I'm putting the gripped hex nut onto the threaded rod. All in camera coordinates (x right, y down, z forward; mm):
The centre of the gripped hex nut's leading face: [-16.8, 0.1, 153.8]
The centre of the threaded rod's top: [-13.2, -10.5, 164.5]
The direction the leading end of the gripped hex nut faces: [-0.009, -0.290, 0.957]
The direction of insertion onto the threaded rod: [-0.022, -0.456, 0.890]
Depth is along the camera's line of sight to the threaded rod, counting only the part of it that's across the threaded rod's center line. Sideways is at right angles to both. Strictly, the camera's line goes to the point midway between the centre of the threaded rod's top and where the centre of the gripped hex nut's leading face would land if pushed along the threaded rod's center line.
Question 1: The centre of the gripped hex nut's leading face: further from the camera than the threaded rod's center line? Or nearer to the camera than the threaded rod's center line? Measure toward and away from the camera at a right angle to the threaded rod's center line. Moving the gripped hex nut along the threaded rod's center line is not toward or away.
Further
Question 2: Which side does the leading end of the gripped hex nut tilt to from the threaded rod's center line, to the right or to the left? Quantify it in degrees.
Right, 2.5°
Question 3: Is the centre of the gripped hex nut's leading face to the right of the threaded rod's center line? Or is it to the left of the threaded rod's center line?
Left
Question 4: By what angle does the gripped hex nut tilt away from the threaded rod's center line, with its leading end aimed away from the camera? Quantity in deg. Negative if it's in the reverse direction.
10.1
